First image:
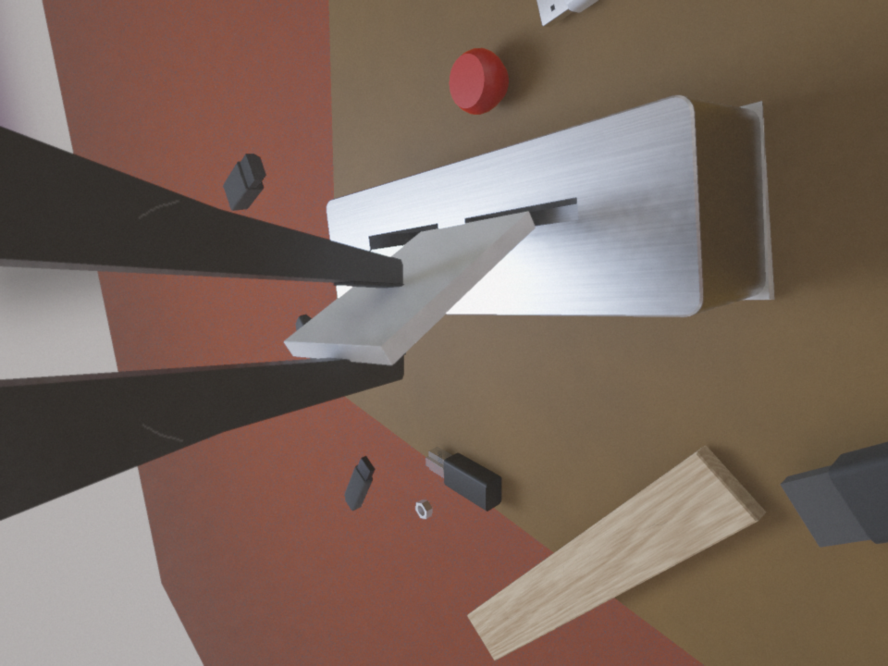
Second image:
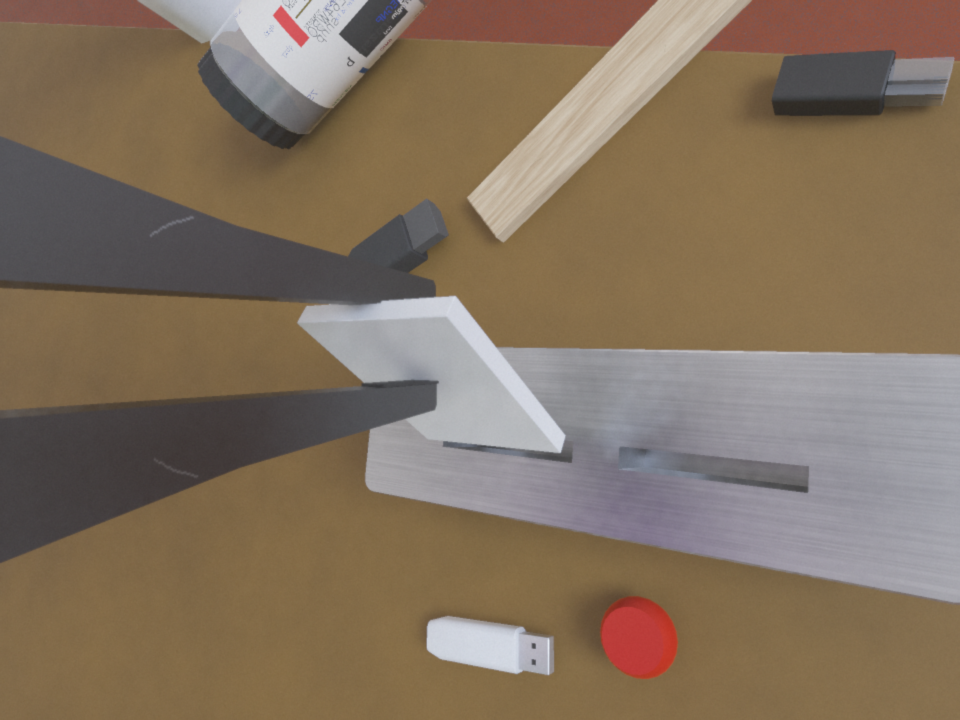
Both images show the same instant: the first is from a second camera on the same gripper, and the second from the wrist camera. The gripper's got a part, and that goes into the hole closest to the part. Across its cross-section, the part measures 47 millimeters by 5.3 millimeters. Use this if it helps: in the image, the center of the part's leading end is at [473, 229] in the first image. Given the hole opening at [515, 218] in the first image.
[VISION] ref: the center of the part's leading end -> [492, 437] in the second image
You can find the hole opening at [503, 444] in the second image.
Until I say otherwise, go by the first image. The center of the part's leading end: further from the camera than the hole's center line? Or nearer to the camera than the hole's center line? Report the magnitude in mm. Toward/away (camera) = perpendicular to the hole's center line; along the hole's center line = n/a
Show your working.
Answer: The first image: leading end at [473, 229], hole at [515, 218]
The second image: leading end at [492, 437], hole at [503, 444]
Let g be the gap along the axis, d the offset away from the first image's camera, and s the offset downward in the first image
s ≈ 2.6 mm
In the first image it looks 13.2 mm out along the axis: 0.67 g + 0.75 d - 0.01 s = 13.2
In the second image it looks 3.5 mm out along the axis: 0.5 g - 0.86 d - 0.14 s = 3.5
Solving: g = 15.0 mm, d = 4.2 mm
Answer: Further, 4.2 mm

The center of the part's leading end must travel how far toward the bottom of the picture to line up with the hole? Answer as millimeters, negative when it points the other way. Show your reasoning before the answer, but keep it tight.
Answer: Leading end at [473, 229], hole at [515, 218]
Gap along the axis ≈ 15.1 mm
Pushed straight in, it lands at [506, 227]
Its miss has a component of 8.0 px toward the bottom of the picture
Scale that way ≈ 3.11 px/mm
Offset = 8.0 / 3.11 = 2.6 mm
Answer: -2.6

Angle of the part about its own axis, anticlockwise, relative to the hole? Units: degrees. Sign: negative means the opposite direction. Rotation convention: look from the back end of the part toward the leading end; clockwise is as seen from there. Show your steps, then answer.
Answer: Across its leading end, its midline runs from [469, 222] to [476, 237]
Matched to the hole, that would run from [469, 222] to [476, 237]
So it's rolled about 0°
Answer: 0

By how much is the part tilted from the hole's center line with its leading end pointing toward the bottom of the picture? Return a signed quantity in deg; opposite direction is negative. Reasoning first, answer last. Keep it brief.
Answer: Leading end at [473, 229]
50 mm back along its center line: [365, 322]
If it were straight, that would be at [333, 239]
The difference has a component of 85.2 px toward the bottom of the picture
At about 3.82 px/mm, that's 85.2 / 3.82 = 22.3 mm
Its back end leans asin(22.3 / 50) = 26° that way, so its leading end points toward the top of the picture
Answer: -26

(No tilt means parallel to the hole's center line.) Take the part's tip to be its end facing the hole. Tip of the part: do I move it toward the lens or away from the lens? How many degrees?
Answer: Toward the lens, 4°

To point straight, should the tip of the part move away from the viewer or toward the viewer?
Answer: toward

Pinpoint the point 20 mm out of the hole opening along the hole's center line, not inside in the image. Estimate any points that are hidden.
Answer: [470, 221]

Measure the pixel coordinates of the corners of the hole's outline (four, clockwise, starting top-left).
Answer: [464, 217], [576, 196], [578, 219], [465, 236]

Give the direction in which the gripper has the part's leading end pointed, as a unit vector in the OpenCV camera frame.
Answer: [0.61, -0.59, 0.53]

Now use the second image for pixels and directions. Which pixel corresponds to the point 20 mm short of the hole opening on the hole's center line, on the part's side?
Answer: [470, 443]

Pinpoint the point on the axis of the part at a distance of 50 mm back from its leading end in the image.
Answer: [399, 342]

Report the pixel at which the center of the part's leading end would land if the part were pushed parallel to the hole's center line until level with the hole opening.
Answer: [516, 438]
